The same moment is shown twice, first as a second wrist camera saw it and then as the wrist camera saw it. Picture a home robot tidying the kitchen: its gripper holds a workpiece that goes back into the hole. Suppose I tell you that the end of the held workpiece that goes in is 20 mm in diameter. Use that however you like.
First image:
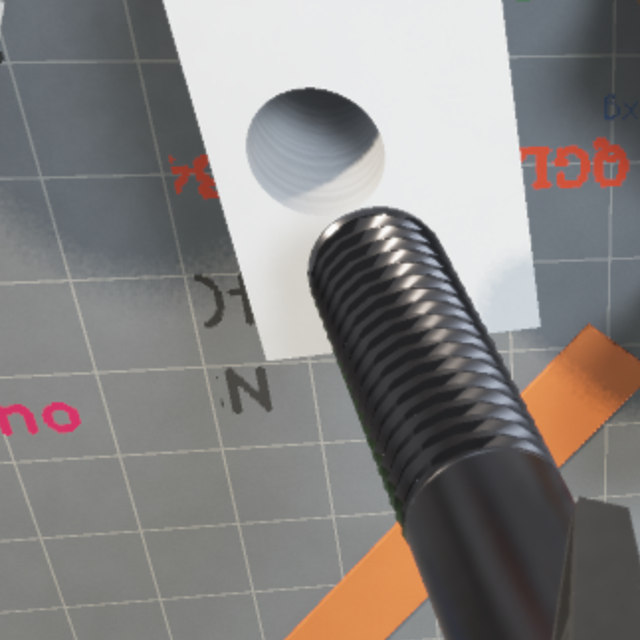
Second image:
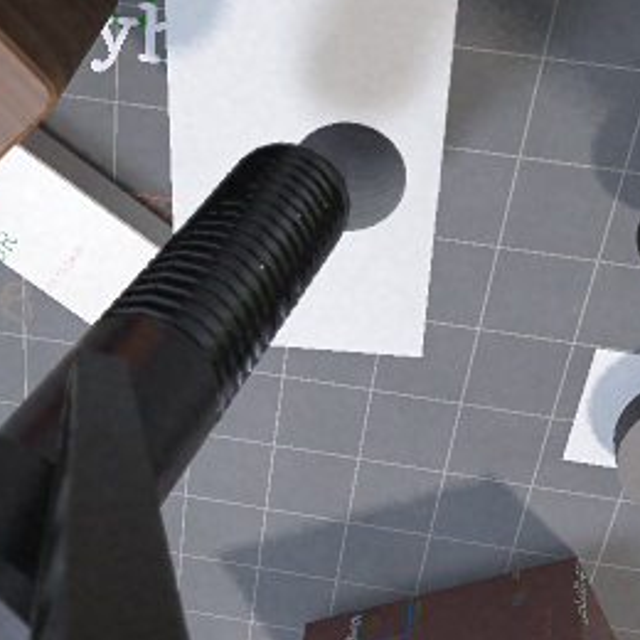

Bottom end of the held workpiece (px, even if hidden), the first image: (375, 266)
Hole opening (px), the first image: (316, 153)
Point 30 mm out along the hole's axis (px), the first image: (314, 251)
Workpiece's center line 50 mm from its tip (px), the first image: (472, 480)
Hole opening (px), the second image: (346, 178)
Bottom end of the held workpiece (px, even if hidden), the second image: (290, 200)
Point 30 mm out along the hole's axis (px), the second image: (329, 267)
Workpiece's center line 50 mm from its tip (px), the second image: (165, 360)
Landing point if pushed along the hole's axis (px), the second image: (306, 136)
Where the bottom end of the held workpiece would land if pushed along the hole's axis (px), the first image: (372, 192)
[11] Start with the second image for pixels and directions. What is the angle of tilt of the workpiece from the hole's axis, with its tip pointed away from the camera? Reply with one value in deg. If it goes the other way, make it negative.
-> 1
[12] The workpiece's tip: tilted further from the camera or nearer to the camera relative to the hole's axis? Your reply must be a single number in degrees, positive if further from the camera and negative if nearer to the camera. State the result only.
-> 1
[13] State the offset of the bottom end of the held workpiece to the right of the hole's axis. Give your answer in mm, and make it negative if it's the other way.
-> -8.0
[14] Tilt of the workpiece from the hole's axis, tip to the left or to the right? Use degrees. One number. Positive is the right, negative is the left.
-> 12
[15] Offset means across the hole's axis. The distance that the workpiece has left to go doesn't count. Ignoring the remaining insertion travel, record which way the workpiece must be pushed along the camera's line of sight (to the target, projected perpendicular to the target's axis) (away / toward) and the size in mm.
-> Away, 5.9 mm
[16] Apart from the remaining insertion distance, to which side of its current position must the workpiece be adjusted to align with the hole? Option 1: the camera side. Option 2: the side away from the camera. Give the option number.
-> 2
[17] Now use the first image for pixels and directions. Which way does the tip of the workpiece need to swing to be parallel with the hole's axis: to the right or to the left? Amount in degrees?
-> Right, 12°
